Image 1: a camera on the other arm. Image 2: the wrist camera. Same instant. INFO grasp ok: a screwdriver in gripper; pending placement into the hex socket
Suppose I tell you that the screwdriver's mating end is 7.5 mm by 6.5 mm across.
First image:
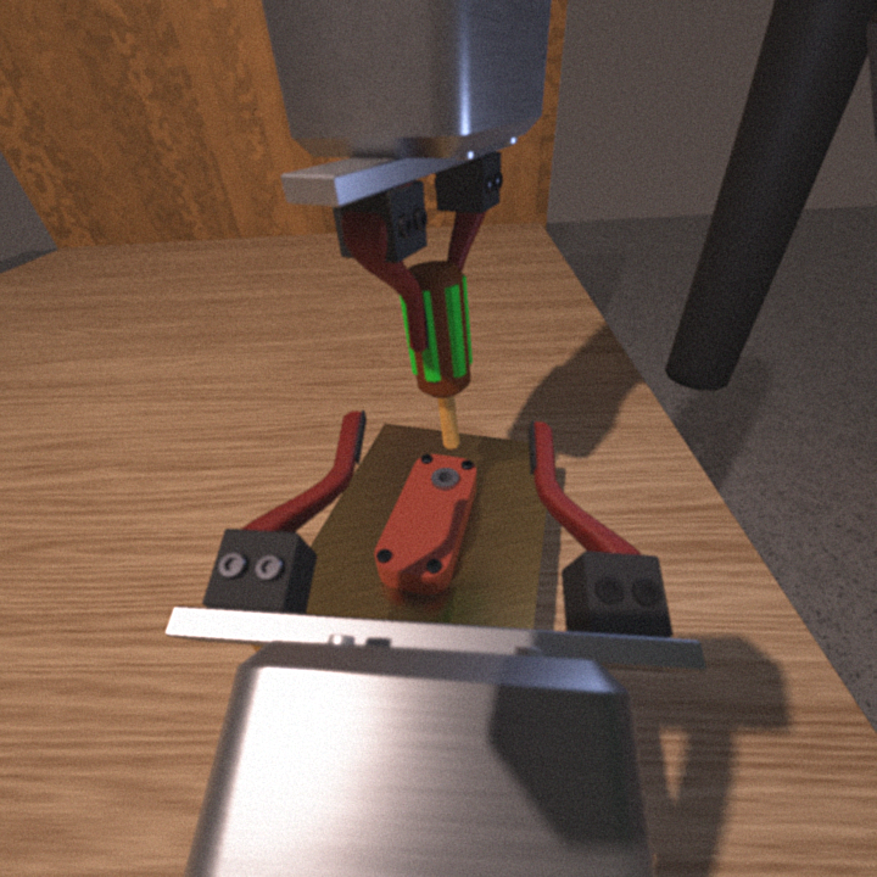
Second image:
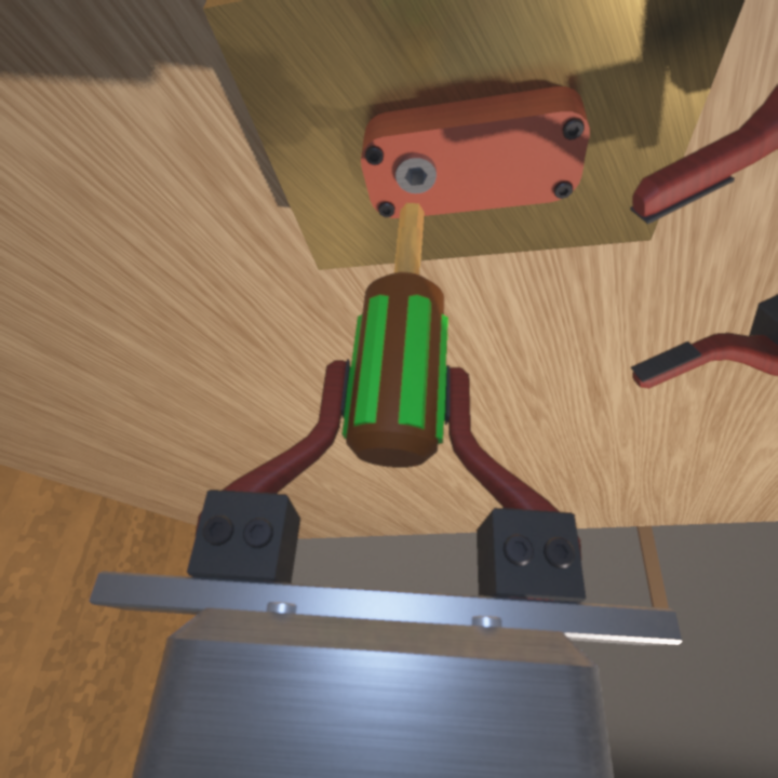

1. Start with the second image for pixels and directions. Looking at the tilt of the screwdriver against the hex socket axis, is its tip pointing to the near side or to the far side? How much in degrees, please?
near side, 5 deg
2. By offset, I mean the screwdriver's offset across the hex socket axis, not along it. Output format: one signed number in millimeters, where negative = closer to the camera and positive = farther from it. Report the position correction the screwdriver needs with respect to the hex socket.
4
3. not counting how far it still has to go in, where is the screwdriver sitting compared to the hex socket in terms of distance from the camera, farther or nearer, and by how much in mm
nearer, 4 mm
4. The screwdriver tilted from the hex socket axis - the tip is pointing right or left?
right
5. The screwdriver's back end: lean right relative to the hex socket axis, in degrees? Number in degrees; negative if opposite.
-2
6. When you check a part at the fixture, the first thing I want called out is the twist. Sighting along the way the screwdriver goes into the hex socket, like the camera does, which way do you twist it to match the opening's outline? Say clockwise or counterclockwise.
counterclockwise
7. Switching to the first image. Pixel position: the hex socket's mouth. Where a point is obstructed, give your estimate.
(445,477)
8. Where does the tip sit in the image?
(451,445)
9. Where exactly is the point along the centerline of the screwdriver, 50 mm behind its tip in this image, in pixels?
(439,345)
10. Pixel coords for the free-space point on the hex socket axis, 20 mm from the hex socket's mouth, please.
(443,446)
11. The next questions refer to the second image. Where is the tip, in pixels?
(412,210)
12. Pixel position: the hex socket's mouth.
(416,176)
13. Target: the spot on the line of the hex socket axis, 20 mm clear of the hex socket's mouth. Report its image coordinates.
(414,217)
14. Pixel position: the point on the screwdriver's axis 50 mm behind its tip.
(400,349)
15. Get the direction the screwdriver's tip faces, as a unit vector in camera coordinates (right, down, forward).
[0.09, -0.91, 0.41]
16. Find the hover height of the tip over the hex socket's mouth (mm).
22 mm
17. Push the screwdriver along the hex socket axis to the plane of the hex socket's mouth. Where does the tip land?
(414,165)
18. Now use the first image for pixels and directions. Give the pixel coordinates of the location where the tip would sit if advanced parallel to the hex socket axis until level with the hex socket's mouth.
(453,478)
